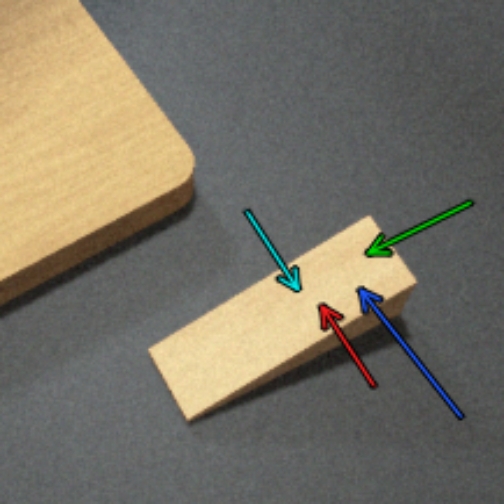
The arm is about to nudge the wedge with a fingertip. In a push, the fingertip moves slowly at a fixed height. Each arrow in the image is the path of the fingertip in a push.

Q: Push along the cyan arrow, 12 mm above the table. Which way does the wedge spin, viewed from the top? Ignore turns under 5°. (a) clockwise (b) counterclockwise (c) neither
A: c

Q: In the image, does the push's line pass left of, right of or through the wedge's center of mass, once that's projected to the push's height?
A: Through it

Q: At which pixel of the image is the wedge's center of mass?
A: (305, 309)

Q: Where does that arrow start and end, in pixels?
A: From (247, 211) to (297, 289)
